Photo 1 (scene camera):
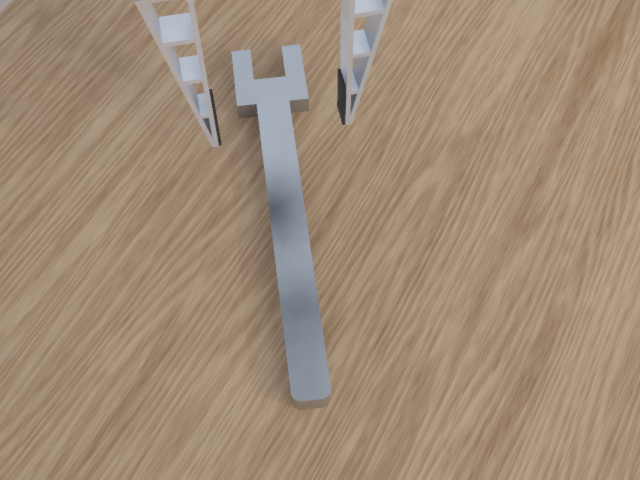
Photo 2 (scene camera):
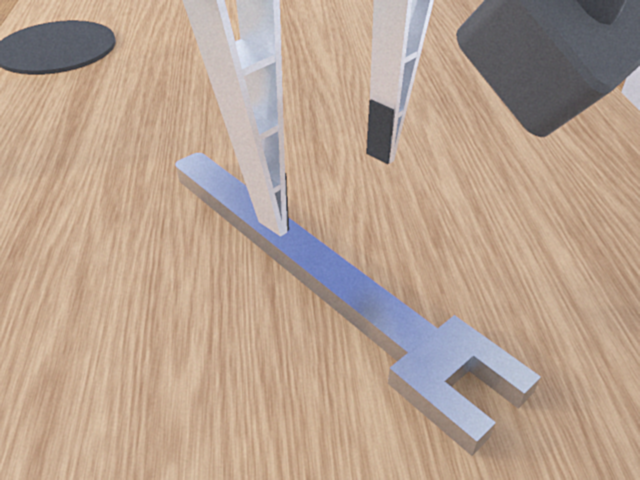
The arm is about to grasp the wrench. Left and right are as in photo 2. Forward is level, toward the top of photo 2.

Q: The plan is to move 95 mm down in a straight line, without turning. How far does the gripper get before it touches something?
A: About 62 mm
